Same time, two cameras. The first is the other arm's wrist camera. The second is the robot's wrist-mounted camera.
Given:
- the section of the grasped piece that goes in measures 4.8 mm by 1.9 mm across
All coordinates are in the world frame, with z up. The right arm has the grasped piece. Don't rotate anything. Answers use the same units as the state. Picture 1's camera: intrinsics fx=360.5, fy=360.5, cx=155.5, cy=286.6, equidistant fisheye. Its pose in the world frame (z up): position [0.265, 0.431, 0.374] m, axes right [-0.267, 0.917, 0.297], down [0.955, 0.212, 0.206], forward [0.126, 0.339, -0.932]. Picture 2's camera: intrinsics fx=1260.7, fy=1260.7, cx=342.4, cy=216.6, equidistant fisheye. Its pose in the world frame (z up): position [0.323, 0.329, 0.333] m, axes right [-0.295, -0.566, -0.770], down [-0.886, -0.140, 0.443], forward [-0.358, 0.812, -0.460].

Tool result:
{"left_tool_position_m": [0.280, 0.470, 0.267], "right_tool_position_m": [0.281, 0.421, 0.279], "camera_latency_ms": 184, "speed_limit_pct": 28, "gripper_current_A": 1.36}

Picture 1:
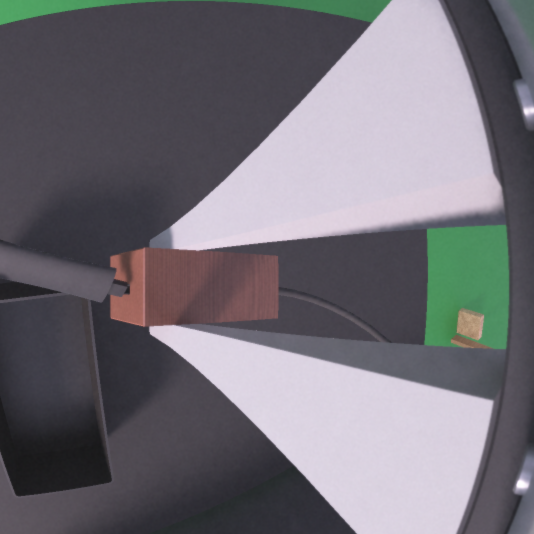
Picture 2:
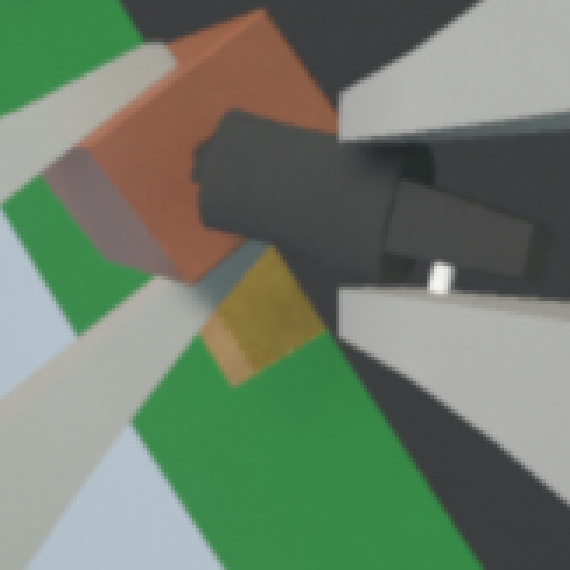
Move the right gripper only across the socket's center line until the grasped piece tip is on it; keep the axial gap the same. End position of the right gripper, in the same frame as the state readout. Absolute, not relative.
[0.282, 0.421, 0.276]
